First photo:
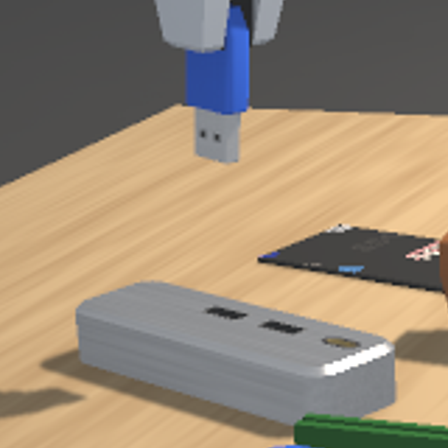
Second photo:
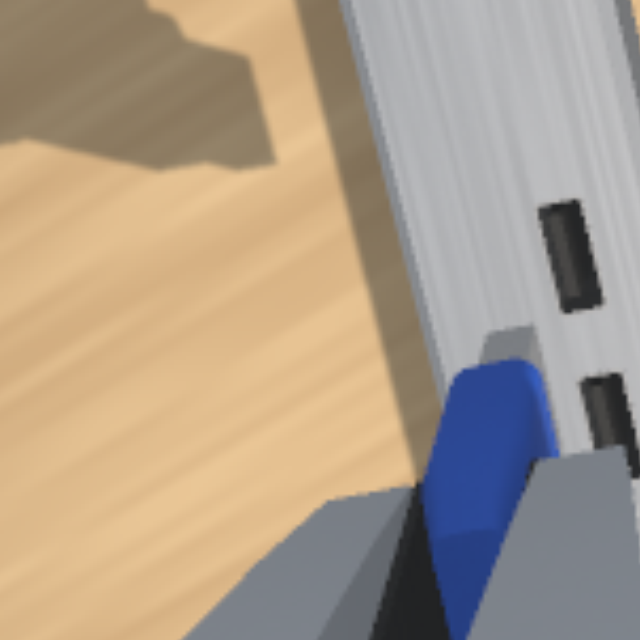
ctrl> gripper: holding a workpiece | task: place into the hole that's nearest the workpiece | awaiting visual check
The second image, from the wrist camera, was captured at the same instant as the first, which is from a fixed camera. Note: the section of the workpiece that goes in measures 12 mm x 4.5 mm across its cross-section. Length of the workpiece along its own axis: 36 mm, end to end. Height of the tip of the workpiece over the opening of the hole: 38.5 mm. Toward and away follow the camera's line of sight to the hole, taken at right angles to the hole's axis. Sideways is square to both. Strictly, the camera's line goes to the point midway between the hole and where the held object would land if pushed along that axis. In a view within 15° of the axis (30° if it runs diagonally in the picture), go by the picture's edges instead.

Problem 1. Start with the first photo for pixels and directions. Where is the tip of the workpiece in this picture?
(216, 158)

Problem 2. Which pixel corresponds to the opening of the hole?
(225, 313)

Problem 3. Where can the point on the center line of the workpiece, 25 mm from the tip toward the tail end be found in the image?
(217, 52)

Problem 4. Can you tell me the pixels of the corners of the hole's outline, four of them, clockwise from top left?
(201, 311), (215, 306), (249, 315), (235, 320)

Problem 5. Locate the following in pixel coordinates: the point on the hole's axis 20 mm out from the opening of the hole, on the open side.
(219, 234)

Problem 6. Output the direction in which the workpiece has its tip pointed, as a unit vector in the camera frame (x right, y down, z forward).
[-0.02, 0.90, 0.44]

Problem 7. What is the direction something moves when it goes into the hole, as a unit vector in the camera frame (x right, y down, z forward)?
[0.07, 0.89, 0.44]

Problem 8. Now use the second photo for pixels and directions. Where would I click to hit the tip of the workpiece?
(524, 389)

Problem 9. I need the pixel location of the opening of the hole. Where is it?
(570, 256)

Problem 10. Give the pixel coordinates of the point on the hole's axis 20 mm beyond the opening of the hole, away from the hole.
(544, 319)

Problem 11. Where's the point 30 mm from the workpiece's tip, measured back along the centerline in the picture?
(490, 562)

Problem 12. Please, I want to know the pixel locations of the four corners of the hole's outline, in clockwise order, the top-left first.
(536, 207), (579, 198), (605, 305), (562, 314)

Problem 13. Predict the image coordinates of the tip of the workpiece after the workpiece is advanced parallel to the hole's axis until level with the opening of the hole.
(578, 255)

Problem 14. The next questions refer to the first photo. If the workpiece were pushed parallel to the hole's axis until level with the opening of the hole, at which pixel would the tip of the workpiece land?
(227, 312)

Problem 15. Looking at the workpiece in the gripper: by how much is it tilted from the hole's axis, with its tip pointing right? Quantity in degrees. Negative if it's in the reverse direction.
-4.7

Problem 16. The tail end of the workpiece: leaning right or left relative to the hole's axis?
right

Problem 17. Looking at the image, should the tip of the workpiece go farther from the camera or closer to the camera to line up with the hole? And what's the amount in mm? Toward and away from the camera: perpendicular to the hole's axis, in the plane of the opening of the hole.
closer, 1 mm

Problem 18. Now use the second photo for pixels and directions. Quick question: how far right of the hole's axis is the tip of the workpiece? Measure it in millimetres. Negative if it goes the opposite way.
+1

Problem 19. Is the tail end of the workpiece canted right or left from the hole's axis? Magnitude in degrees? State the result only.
right, 4.6°
